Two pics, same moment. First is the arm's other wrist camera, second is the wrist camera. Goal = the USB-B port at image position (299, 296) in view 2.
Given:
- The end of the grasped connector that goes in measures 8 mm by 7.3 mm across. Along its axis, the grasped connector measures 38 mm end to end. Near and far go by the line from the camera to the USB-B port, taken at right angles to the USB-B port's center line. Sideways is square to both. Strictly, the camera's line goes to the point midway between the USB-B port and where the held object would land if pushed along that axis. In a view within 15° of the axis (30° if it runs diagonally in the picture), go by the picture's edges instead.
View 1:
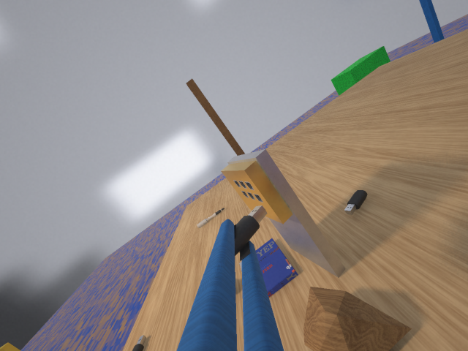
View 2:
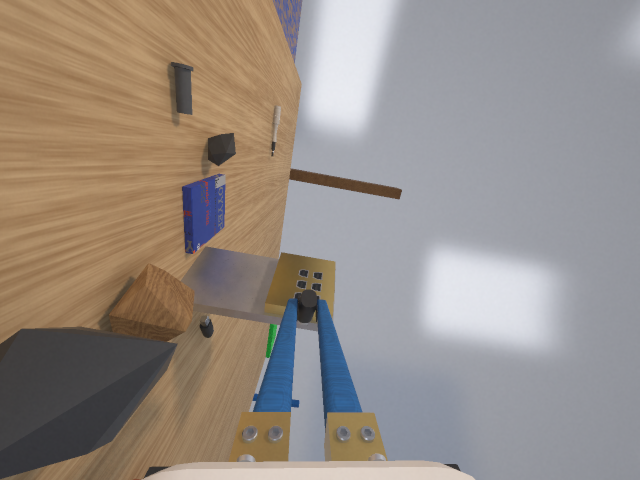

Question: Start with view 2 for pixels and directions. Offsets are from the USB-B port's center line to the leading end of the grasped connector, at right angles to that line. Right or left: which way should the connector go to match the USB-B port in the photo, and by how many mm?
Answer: Left, 6.2 mm

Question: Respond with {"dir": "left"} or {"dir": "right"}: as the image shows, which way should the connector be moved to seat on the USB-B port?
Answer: {"dir": "left"}

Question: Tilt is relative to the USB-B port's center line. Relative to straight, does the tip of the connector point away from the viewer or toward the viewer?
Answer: away

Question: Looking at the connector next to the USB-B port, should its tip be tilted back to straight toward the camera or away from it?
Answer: Its tip should be tilted back toward the camera.

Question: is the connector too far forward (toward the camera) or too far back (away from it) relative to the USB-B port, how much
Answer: too far forward, 32.3 mm
